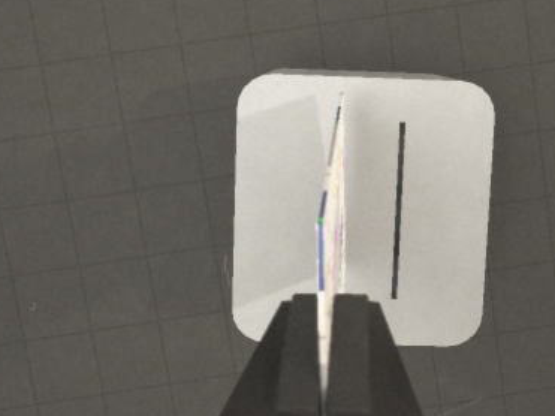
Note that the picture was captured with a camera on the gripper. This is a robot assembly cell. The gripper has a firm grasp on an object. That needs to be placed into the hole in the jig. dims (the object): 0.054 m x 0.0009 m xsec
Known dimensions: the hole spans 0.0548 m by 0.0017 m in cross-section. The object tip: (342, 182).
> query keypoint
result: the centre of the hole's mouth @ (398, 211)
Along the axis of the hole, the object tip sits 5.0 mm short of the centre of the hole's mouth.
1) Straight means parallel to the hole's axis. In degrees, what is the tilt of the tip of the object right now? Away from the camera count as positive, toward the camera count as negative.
-6°

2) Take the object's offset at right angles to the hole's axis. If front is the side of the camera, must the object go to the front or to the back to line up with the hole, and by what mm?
To the back, 15 mm.

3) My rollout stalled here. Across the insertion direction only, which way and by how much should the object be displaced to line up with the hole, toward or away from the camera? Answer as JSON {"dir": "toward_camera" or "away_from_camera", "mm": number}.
{"dir": "away_from_camera", "mm": 15}

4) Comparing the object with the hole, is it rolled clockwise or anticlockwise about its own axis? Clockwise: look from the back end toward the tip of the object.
anticlockwise

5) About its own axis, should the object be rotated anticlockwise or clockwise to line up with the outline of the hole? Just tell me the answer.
clockwise
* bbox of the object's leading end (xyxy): [340, 96, 345, 262]
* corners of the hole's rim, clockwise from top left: (399, 123), (405, 123), (397, 297), (391, 297)
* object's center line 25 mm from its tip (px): (339, 218)
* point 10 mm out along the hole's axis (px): (403, 221)
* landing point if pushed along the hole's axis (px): (342, 178)
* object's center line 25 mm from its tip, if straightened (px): (346, 205)
